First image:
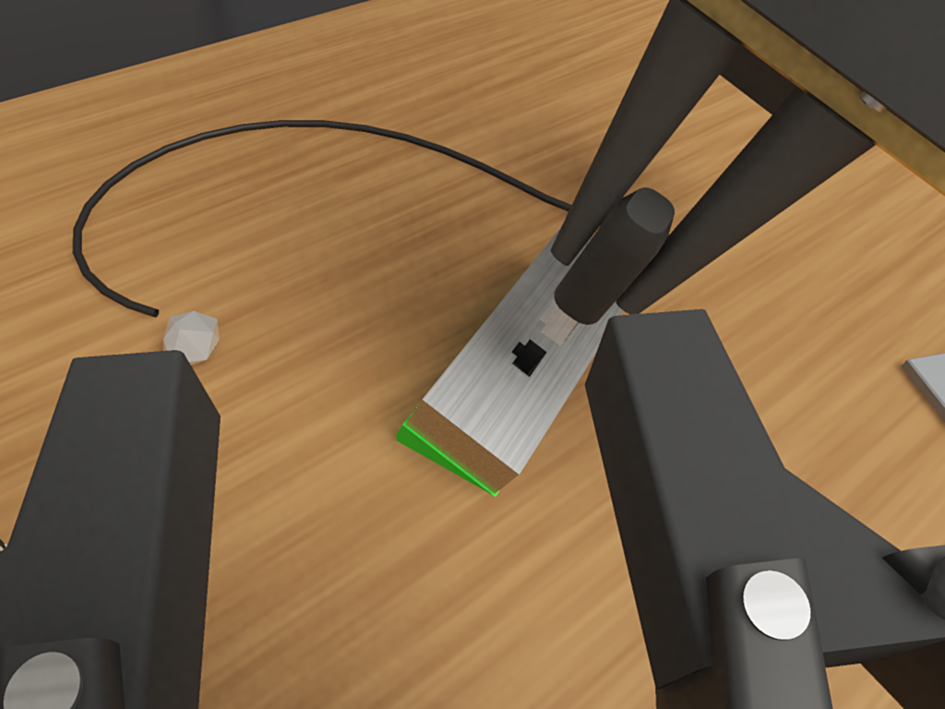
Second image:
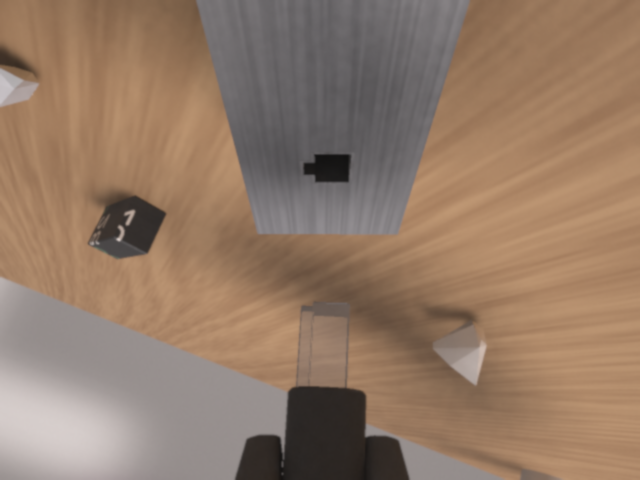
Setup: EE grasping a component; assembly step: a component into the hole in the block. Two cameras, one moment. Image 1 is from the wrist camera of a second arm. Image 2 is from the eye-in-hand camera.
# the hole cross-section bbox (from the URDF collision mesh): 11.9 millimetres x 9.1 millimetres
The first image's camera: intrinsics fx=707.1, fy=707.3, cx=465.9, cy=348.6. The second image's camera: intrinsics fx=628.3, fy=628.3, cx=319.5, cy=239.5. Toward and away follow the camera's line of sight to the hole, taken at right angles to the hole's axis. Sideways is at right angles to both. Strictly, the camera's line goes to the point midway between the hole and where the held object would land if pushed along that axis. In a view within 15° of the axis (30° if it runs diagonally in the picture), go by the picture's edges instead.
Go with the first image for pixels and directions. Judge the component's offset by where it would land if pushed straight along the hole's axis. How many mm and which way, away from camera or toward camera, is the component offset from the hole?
5.2 mm toward the camera.
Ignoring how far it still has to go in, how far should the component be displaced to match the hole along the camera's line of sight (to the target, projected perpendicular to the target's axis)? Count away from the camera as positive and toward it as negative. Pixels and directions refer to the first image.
+5.2 mm
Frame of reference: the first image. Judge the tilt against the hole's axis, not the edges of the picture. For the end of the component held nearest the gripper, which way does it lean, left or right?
left
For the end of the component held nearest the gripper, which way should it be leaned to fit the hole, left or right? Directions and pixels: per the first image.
right
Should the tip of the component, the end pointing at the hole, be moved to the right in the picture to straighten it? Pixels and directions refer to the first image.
No
